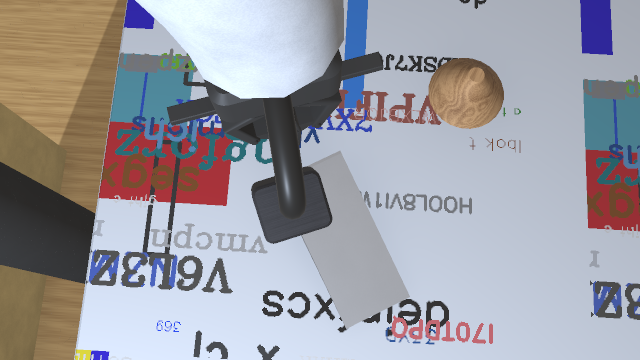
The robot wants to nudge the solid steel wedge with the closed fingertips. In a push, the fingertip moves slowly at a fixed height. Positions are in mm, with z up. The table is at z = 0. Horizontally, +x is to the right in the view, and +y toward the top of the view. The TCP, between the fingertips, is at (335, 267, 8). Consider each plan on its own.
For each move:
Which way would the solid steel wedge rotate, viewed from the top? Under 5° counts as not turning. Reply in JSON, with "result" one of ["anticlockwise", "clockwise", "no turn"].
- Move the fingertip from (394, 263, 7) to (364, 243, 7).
{"result": "anticlockwise"}
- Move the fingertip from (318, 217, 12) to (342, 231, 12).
{"result": "clockwise"}
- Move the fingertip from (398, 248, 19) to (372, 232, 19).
{"result": "anticlockwise"}
